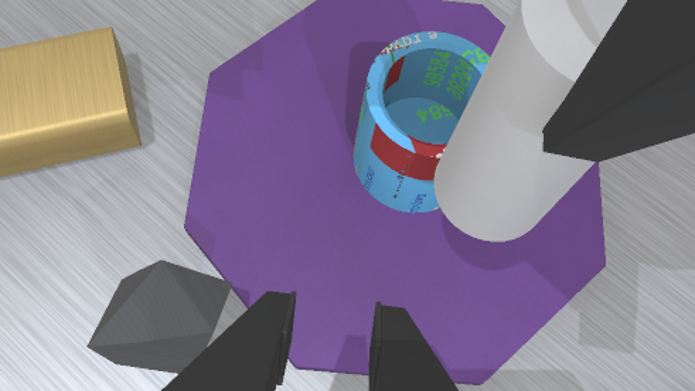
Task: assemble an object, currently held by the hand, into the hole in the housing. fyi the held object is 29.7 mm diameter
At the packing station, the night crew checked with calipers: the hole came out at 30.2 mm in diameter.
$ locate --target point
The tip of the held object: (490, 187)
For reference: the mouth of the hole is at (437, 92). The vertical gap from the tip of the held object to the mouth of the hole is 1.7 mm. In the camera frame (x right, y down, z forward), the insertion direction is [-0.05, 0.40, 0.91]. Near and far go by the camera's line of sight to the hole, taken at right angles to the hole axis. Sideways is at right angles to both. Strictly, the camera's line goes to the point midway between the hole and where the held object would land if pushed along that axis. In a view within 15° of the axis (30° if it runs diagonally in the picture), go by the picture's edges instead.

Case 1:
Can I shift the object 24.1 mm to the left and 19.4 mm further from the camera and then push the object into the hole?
Not yet. Swing the object's top 2° nearer to the camera, pivoting on its tip. Then make that move, and slide it straight in.

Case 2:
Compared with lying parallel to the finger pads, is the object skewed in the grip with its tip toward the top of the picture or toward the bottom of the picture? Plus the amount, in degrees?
2° down

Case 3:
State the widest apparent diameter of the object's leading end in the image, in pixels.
116

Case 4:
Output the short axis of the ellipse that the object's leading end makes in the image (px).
100

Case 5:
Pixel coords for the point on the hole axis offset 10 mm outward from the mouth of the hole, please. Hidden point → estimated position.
(443, 74)

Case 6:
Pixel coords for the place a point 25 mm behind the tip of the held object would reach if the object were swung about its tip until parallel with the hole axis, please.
(516, 149)

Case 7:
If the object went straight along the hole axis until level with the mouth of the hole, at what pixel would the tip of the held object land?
(488, 189)
